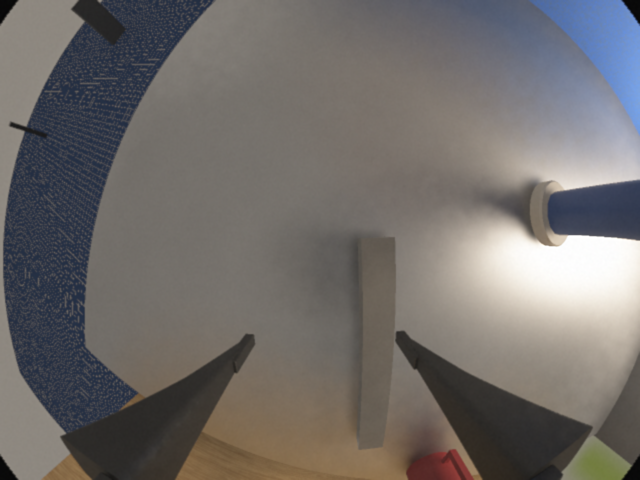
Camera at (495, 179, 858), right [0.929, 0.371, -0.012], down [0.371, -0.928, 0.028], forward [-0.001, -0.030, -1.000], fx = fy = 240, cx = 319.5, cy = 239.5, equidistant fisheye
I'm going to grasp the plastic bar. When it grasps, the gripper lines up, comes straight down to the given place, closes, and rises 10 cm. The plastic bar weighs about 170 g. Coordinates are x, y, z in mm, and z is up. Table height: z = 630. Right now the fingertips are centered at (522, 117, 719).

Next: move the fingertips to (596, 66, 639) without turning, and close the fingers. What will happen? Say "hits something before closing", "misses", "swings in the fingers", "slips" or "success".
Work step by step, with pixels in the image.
Open fingertips: (329, 371) and (412, 364)
Their height above the table: 9 mm
Way in: clear.
The fingers overlap it by 14 mm from their tips.
Width at the pads: 30 mm
Once gripped, the pads press on it head-on.
Weight: about 170 g
Center of mass: (375, 363), 9 mm horizontally from the middle of where it's gripped
The pads can hold that.
Answer: success

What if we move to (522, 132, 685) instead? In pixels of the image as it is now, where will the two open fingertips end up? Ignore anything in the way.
(272, 304) and (390, 301)

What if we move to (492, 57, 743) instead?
(185, 401) and (316, 417)

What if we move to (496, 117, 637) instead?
(253, 293) and (346, 293)

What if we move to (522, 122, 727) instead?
(254, 337) and (402, 334)
